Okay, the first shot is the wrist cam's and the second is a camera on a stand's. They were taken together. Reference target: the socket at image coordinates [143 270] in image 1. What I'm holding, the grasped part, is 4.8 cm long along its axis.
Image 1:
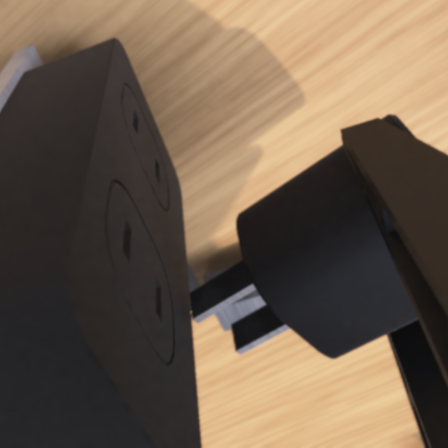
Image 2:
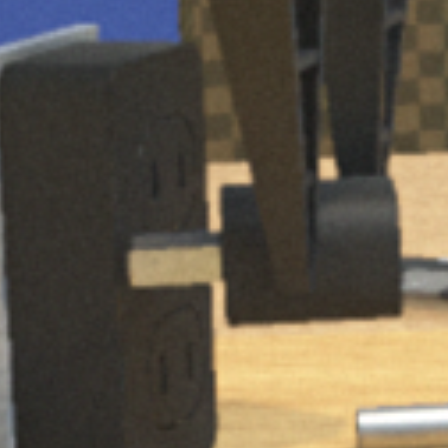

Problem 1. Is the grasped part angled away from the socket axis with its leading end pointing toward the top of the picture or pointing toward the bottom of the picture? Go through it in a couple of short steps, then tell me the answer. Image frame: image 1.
Leading end at (213, 324)
30 mm back along its center line: (352, 245)
If it were straight, that would be at (374, 285)
The difference has a component of 45.5 px toward the top of the picture
At about 6.04 px/mm, that's 45.5 / 6.04 = 7.5 mm
Its tail end leans asin(7.5 / 30) = 14° that way, so its leading end points toward the bottom of the picture
Final answer: Down

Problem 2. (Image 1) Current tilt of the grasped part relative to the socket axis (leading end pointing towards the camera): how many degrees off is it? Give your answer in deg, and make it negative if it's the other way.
-17

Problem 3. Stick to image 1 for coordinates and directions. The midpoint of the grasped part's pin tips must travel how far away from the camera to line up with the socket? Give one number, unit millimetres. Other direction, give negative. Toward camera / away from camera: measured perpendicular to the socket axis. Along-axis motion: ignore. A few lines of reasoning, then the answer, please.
Image 1: leading end at (213, 324), socket at (143, 270)
Image 2: leading end at (130, 260), socket at (168, 176)
Let g be the gap along the axis, d the offset away from image 1's camera, and s the offset downward in image 1
s ≈ 11.3 mm
In image 1 it looks 10.3 mm out along the axis: 0.96 g + 0.26 d - 0.02 s = 10.3
In image 2 it looks 15.2 mm across the axis (down is positive): 0.81 d - 0.59 s = 15.2
Solving: g = 3.7 mm, d = 27.0 mm
Final answer: -27.0
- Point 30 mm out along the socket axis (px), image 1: (348, 213)
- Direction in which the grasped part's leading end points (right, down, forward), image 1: [-0.73, 0.57, 0.38]
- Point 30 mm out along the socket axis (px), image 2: (320, 179)
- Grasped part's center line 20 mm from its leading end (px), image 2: (243, 254)
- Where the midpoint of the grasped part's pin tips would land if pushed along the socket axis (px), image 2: (112, 259)
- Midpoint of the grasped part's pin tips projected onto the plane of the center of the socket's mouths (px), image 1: (196, 329)

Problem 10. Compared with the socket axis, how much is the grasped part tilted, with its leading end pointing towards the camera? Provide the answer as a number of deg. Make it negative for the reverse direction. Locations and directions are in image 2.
21
